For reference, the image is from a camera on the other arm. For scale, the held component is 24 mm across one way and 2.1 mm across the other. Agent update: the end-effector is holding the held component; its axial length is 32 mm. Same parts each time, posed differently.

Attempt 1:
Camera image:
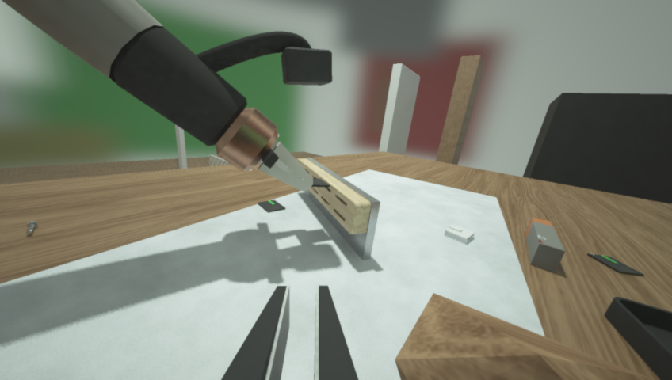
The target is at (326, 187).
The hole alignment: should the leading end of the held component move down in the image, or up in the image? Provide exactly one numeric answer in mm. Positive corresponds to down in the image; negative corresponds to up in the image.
5.2

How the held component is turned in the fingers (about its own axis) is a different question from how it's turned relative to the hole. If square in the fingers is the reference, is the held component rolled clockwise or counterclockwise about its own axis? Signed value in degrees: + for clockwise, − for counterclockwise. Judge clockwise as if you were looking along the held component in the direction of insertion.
-0.1

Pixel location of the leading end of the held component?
(324, 182)

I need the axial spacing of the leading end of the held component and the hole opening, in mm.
2.1

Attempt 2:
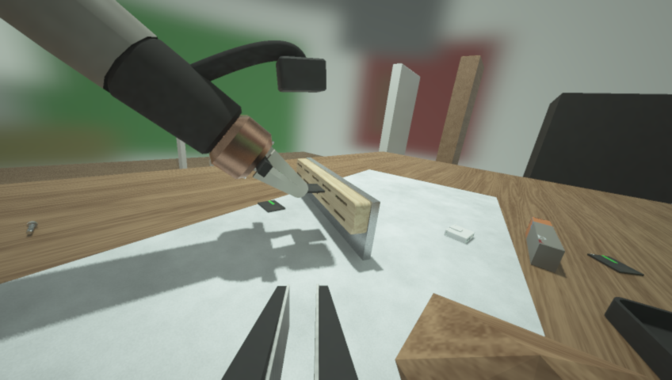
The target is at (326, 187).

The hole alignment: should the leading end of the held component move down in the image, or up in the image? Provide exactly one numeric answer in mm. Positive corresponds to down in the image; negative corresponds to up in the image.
0.0

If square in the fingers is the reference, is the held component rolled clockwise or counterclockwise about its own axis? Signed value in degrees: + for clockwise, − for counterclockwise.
0.0

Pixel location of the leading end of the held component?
(321, 188)

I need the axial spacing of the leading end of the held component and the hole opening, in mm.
6.0

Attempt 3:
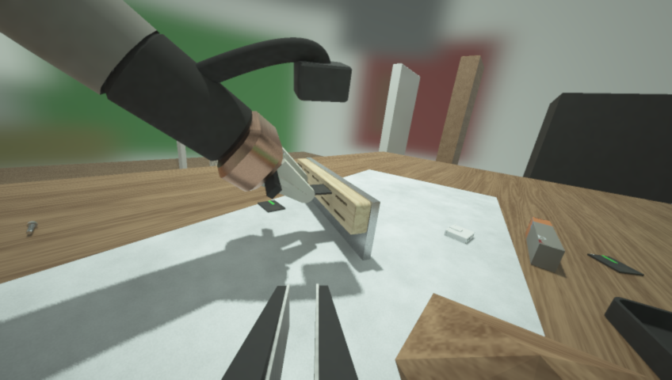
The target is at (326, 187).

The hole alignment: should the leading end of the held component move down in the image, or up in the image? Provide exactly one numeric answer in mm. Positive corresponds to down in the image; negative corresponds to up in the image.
-1.0

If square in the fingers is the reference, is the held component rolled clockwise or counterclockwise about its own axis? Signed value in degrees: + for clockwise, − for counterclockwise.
-13.6

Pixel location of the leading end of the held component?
(327, 188)

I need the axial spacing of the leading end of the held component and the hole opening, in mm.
0.5
